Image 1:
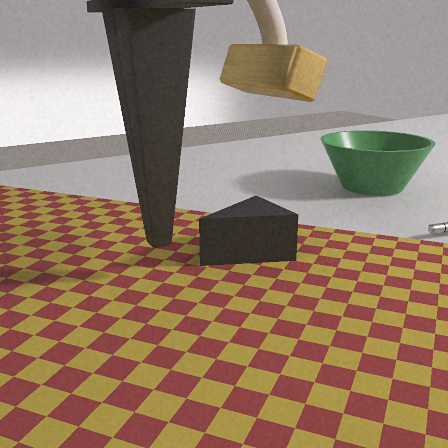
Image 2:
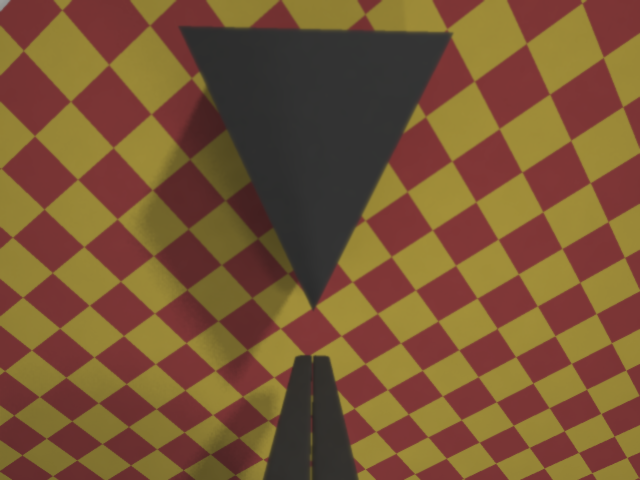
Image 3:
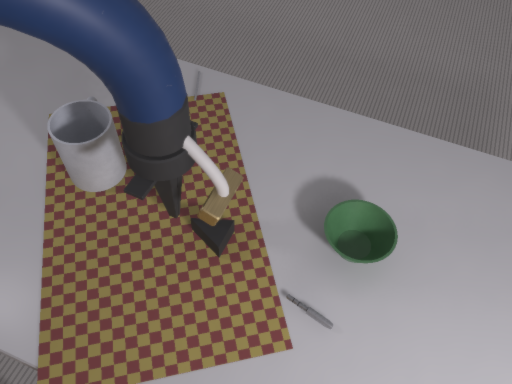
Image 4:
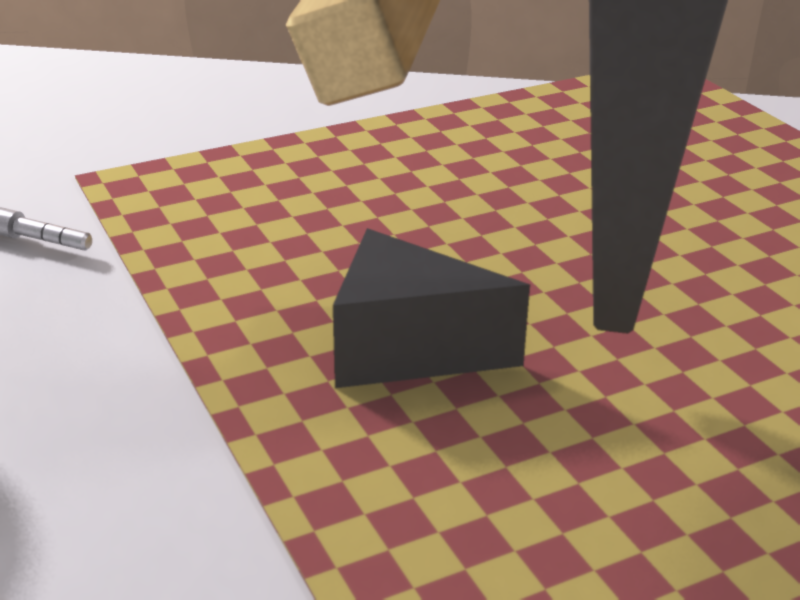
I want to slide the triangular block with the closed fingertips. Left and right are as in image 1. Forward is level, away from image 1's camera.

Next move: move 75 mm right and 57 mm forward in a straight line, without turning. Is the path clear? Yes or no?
No
